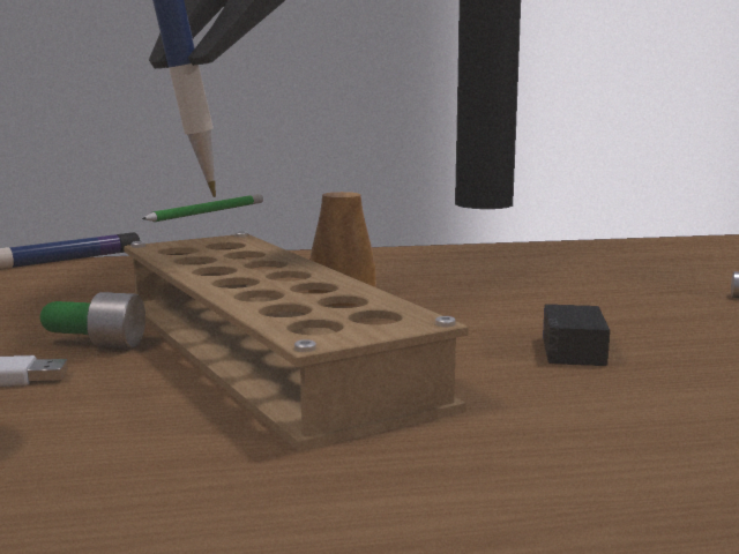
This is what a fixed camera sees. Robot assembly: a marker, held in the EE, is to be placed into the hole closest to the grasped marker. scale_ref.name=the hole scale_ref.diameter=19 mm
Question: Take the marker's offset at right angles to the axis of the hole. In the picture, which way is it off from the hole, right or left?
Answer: right
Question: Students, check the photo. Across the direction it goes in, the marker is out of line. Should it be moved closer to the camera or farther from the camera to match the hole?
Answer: Closer
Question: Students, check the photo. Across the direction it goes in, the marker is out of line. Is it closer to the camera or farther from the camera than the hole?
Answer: Farther
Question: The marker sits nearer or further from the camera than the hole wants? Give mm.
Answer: Further, 4.4 mm.
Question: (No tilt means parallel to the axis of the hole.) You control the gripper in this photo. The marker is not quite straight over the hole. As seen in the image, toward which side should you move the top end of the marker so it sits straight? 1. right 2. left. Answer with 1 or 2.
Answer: 1
